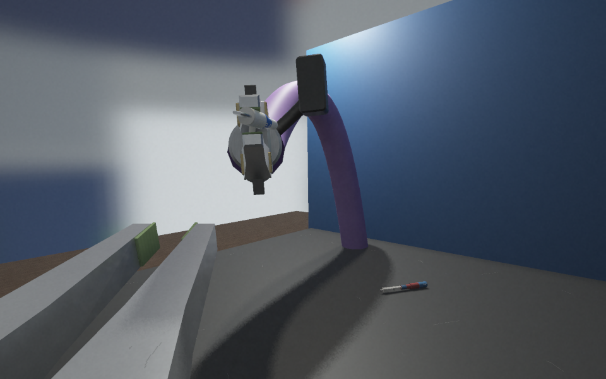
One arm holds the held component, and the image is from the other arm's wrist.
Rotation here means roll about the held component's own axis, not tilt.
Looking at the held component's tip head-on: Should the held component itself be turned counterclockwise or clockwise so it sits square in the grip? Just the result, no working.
Counterclockwise
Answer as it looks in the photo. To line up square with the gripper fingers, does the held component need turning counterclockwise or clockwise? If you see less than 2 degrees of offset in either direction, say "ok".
Counterclockwise
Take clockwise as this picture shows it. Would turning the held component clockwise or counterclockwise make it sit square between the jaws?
Counterclockwise
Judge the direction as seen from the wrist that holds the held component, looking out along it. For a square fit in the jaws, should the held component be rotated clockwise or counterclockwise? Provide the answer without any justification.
Clockwise
